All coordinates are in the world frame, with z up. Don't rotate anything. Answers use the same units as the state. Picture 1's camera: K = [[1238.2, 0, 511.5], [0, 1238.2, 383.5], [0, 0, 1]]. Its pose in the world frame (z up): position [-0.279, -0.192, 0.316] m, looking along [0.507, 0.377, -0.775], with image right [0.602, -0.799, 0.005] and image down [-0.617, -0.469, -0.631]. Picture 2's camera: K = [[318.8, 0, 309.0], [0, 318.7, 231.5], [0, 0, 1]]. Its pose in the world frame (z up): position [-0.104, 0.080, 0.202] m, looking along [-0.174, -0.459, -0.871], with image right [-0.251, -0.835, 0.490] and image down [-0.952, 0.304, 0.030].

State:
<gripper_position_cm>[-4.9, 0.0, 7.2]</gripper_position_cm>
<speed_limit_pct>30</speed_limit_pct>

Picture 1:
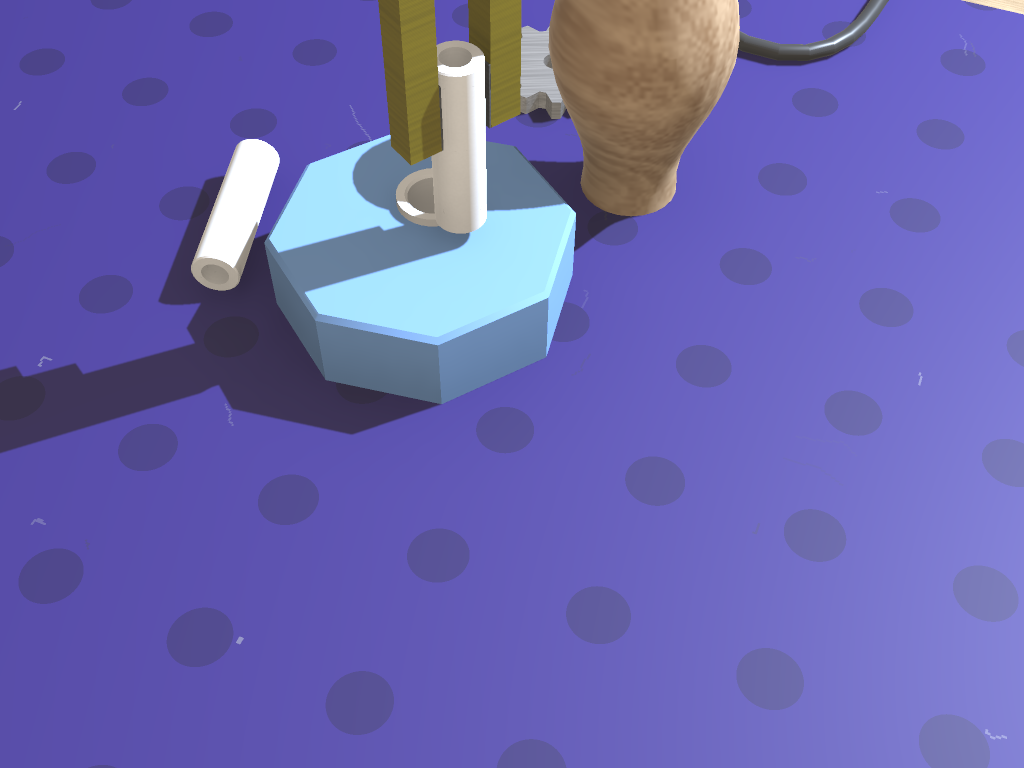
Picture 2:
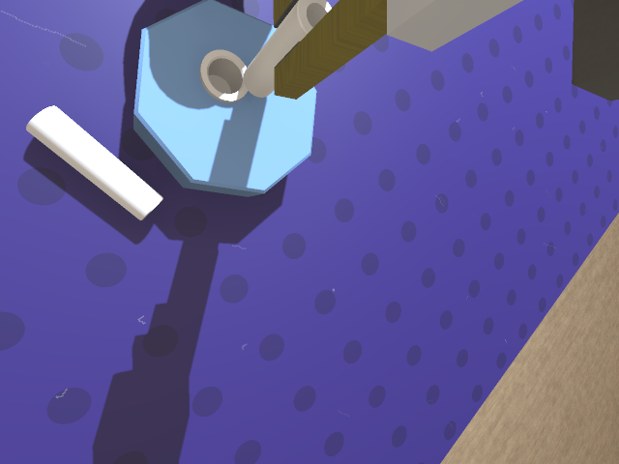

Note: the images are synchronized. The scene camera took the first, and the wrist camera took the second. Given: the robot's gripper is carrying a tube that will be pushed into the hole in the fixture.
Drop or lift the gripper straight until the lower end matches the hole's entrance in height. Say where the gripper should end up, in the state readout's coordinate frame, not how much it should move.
[-4.9, 0.0, 6.9]
